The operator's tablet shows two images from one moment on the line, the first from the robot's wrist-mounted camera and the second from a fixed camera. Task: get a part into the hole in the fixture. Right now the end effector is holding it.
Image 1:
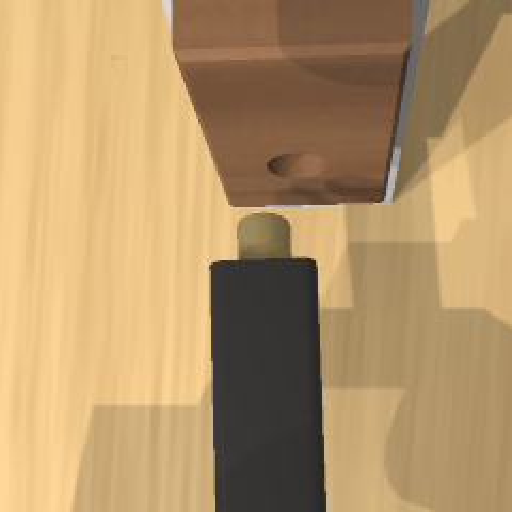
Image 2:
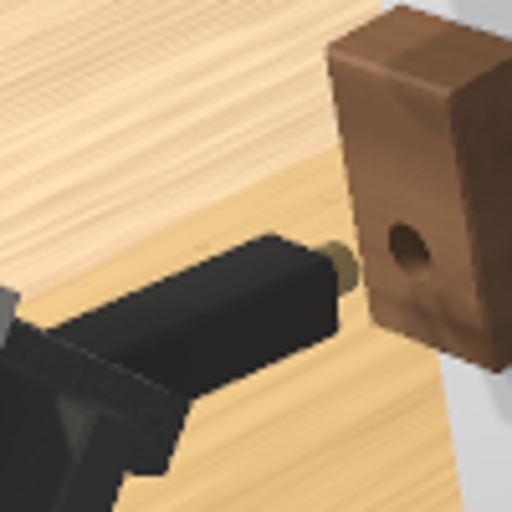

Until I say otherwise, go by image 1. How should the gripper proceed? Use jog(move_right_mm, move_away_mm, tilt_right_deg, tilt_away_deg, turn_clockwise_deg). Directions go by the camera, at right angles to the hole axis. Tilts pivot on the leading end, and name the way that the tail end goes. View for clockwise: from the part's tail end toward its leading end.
jog(3.5, 0.1, -1, 7, 0)
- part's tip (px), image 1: (263,225)
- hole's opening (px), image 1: (297,166)
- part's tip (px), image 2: (341,265)
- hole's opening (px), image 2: (410,251)
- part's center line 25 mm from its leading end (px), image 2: (147,353)
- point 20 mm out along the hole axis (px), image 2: (258,343)
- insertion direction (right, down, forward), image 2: [0.74, -0.47, 0.49]
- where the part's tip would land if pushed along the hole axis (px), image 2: (385,239)
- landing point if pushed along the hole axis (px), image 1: (262,166)

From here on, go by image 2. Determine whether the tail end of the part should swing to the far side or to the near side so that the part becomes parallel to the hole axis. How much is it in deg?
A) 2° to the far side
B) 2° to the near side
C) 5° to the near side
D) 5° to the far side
D

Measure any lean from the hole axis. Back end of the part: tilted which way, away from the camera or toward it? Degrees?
Toward the camera, 5°
